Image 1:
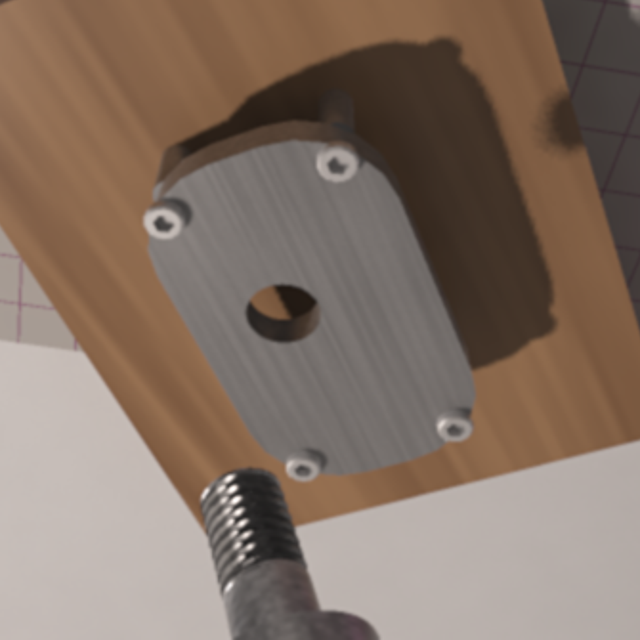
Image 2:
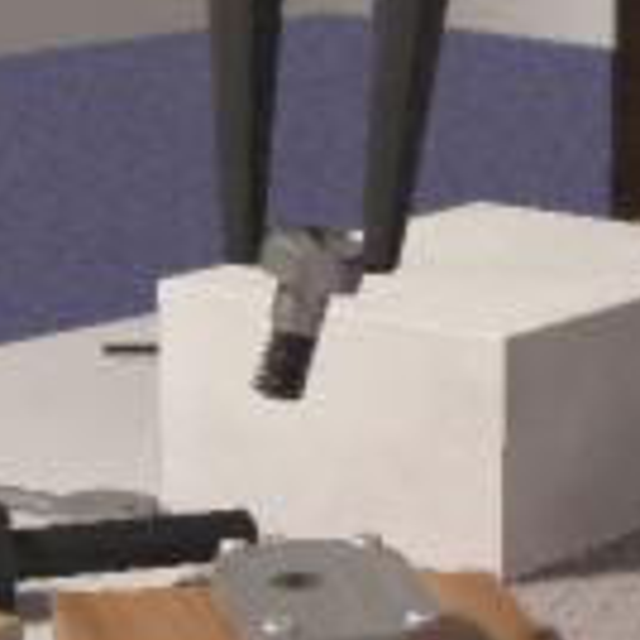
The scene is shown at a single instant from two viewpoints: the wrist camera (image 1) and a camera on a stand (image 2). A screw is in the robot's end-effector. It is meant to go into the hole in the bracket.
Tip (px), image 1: [240, 495]
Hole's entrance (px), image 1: [283, 314]
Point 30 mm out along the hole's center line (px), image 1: [277, 472]
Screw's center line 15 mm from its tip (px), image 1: [271, 606]
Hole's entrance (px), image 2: [299, 580]
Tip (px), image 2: [276, 392]
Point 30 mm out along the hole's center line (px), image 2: [297, 419]
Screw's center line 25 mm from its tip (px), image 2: [312, 261]
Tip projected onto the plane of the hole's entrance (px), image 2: [277, 577]
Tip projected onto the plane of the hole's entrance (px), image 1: [254, 307]

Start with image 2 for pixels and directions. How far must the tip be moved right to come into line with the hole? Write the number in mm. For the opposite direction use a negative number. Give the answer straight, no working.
3.8

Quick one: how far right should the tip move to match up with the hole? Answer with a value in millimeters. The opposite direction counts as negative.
3.8

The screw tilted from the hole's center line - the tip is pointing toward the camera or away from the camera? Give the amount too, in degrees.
Away, 5°

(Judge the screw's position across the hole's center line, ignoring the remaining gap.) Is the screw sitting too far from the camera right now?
Yes

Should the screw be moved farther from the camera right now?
No

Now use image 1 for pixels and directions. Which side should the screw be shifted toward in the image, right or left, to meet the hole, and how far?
Right, 4.2 mm

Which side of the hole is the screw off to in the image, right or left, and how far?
Left, 4.2 mm
